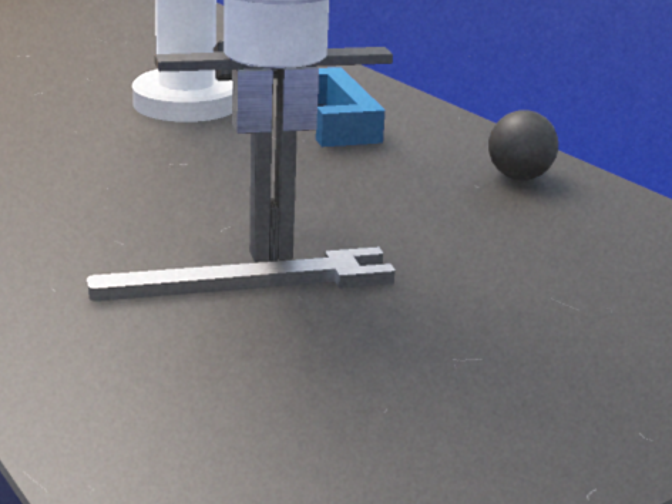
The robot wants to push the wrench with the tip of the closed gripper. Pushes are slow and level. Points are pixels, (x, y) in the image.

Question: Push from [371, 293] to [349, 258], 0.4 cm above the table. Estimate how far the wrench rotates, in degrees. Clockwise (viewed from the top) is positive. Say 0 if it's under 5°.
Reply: -20
